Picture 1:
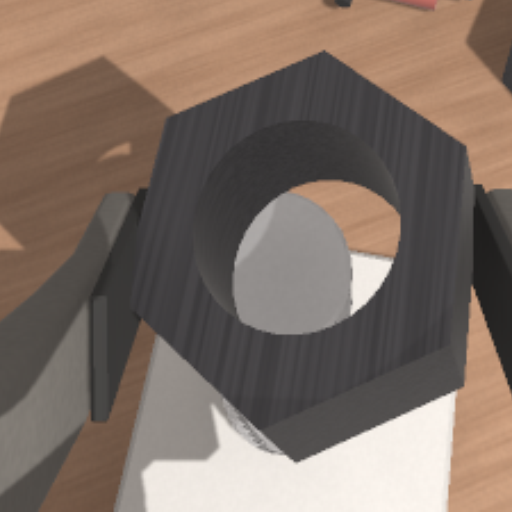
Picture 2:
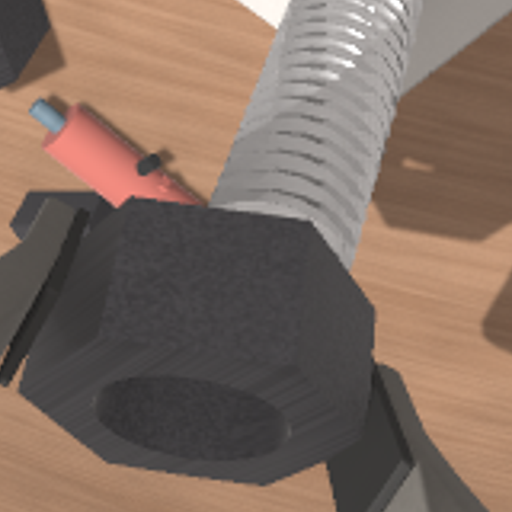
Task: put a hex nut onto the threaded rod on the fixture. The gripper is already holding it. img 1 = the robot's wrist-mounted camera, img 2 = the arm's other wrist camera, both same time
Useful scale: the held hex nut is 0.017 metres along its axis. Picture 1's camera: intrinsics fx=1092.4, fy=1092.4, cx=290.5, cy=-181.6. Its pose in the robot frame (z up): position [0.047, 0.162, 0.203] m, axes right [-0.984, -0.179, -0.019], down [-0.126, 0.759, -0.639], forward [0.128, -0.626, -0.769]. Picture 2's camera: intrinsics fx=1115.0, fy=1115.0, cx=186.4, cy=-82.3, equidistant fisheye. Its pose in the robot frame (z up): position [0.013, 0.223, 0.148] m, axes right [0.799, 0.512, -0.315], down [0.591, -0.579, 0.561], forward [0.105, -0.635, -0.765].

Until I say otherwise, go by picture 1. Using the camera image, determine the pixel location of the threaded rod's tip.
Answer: [271, 267]
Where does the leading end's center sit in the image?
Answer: [325, 273]
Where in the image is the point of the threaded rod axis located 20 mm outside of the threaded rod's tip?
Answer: [265, 206]
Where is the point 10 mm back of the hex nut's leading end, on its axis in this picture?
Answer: [308, 244]
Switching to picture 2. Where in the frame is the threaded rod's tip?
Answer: [271, 260]
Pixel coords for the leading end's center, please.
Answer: [213, 287]
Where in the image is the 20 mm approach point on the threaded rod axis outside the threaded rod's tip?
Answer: [222, 395]
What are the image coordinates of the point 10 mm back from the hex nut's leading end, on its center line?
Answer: [200, 364]
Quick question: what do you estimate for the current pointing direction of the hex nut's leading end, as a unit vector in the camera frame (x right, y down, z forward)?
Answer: [0.15, -0.63, 0.76]
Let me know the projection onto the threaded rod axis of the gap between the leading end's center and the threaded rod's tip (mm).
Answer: 10.0
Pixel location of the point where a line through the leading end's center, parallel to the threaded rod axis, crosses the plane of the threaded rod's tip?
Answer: [238, 221]
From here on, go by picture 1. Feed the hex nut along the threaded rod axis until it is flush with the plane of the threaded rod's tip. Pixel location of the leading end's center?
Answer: [324, 300]
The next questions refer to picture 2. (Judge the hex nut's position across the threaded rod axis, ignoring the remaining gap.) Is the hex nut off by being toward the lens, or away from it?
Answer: Toward the lens, 5.1 mm.
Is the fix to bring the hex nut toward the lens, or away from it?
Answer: Away from the lens, 5.1 mm.
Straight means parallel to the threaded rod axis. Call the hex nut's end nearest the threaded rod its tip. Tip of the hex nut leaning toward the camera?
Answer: Yes
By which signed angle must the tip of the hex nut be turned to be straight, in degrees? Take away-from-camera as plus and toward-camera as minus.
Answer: +2°
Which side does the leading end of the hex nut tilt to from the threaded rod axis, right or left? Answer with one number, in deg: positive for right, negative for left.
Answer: -10
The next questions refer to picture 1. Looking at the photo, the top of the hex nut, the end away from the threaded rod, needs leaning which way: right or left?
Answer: right
